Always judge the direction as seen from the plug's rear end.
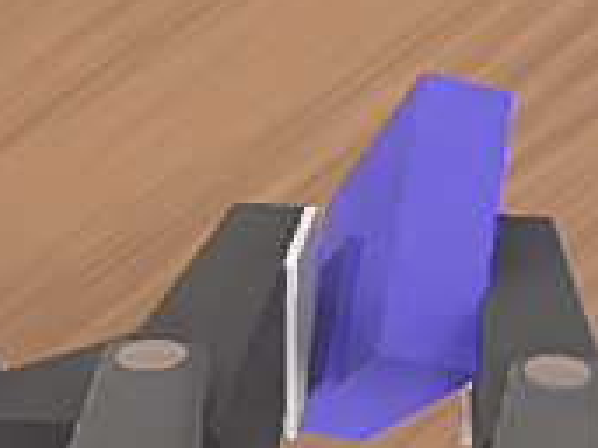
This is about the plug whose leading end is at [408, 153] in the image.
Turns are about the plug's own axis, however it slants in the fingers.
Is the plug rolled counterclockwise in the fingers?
no

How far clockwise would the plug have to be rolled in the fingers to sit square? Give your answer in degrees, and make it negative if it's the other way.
-17.1
